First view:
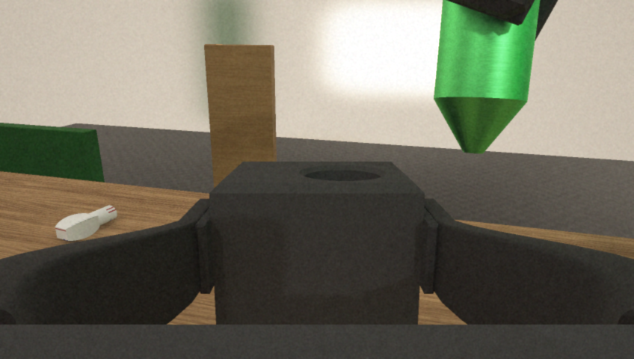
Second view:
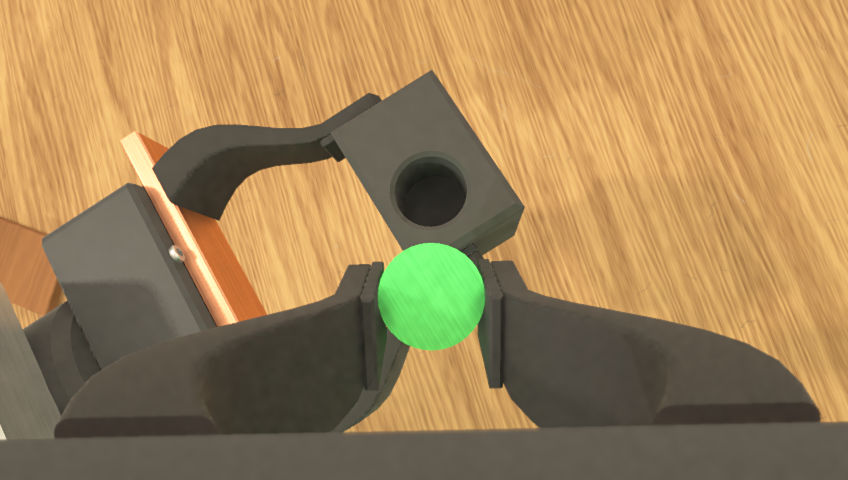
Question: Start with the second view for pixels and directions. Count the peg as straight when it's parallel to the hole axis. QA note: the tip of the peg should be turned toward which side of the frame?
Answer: Right
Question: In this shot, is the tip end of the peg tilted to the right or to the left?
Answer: It's tilted to the left.
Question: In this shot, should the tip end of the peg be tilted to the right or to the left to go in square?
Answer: It should be tilted to the right.
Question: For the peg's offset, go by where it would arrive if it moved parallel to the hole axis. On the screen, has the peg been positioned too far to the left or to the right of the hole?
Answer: It has been positioned too far to the right.
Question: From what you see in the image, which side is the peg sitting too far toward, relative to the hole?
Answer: The right
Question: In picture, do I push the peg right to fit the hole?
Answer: No
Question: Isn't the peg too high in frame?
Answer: No
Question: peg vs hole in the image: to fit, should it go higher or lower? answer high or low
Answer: high
